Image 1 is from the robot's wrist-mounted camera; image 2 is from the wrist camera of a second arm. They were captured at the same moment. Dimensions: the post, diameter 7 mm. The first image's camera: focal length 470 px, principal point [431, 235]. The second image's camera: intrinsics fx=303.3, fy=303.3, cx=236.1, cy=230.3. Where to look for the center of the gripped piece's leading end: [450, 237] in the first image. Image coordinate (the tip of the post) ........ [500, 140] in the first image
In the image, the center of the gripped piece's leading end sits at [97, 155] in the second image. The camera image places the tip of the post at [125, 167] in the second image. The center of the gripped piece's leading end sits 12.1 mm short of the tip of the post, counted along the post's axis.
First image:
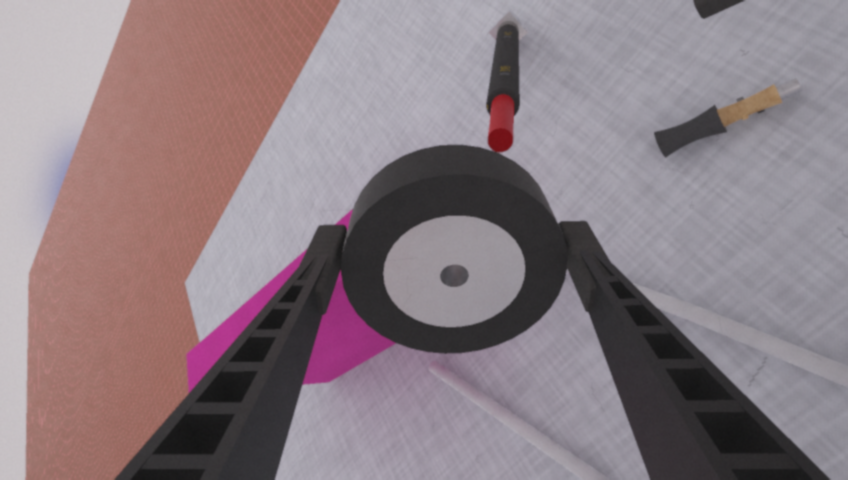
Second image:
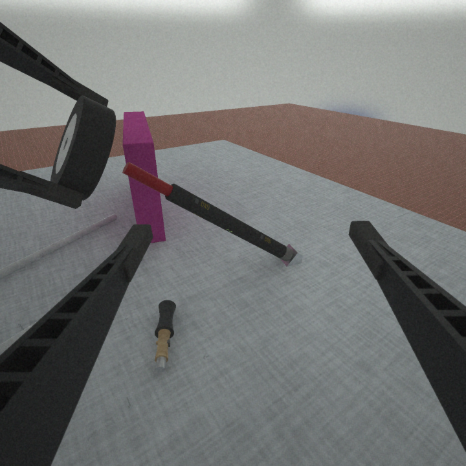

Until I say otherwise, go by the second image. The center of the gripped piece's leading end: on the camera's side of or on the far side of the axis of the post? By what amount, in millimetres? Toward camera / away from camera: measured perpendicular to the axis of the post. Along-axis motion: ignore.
far side, 27.1 mm
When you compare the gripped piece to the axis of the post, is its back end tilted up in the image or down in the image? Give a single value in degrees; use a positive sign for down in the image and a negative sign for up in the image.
8
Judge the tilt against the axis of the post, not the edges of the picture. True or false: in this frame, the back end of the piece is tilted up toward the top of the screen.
False
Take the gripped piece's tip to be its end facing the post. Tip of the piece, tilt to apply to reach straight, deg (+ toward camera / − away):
6°
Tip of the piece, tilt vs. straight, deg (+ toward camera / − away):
-6°
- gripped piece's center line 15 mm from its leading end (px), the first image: [453, 270]
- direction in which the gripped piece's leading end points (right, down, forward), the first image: [-0.02, -0.56, 0.83]
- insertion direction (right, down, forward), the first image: [0.15, -0.56, 0.81]
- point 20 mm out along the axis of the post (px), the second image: [88, 147]
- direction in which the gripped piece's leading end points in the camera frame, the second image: [0.75, 0.23, 0.62]
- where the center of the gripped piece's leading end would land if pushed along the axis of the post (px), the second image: [116, 165]
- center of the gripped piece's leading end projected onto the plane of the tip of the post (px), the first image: [454, 214]
